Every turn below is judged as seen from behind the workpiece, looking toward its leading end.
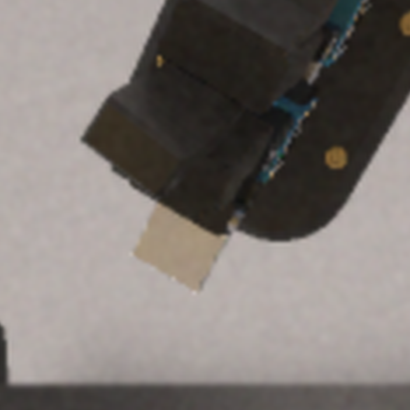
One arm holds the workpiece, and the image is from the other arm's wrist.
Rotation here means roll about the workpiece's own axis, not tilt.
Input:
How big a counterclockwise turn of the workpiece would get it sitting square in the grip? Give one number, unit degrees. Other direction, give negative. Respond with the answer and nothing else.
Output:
-8
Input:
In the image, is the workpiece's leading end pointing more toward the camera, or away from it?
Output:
toward
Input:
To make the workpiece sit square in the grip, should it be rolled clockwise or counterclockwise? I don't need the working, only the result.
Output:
clockwise
